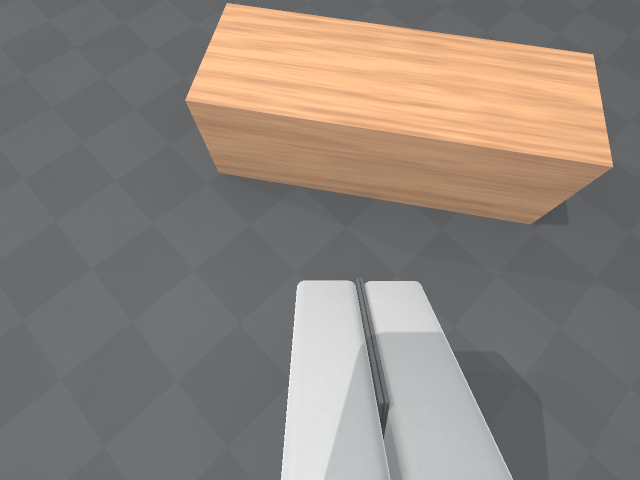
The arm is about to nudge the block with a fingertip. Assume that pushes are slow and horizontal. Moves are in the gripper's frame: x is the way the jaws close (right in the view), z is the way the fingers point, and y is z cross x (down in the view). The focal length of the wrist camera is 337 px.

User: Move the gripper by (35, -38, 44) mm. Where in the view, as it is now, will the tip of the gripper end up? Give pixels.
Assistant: (467, 110)

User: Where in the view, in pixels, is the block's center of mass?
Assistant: (386, 119)

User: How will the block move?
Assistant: It slides, and turns counterclockwise by about 30° (seen from above).

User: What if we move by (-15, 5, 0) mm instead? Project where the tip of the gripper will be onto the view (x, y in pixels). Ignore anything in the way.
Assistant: (290, 322)

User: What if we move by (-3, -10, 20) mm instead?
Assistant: (341, 228)

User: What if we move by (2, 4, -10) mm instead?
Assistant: (371, 352)

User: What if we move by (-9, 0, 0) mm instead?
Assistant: (316, 305)

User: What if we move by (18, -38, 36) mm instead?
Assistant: (417, 111)
